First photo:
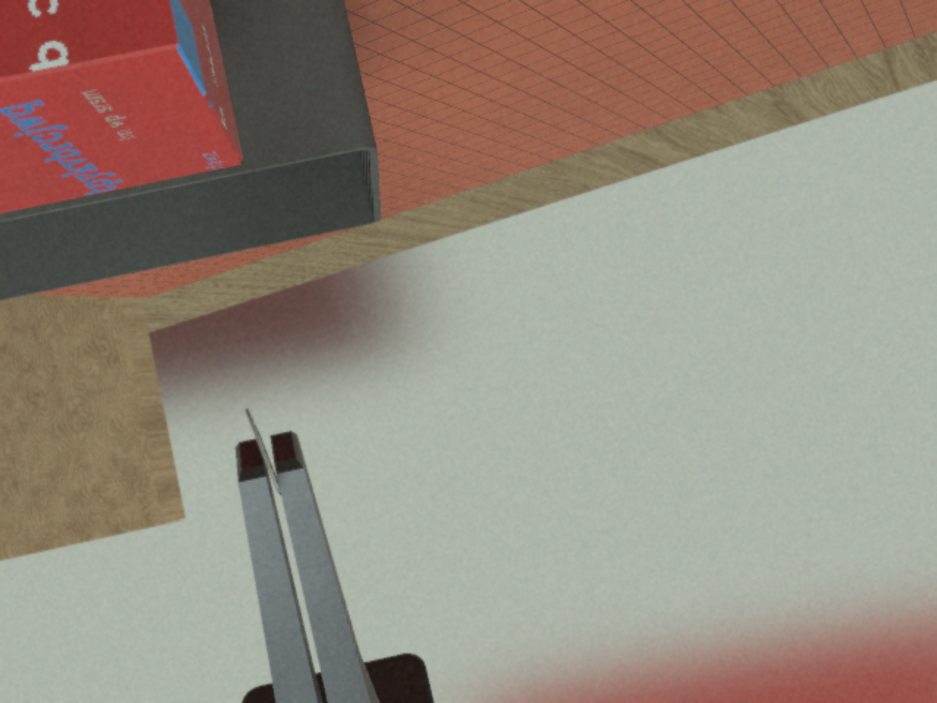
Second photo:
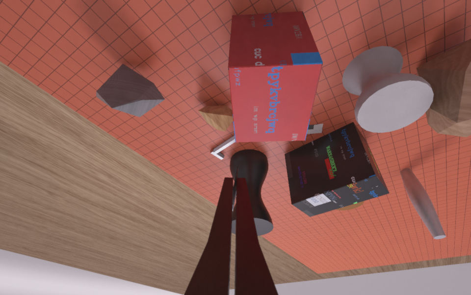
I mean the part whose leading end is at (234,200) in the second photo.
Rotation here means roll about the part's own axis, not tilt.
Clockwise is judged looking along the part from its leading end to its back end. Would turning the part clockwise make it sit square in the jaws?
yes

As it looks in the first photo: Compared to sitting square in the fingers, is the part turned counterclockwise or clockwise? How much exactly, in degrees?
counterclockwise, 9°

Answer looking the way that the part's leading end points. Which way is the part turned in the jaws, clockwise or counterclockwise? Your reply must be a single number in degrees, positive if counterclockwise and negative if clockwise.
-9
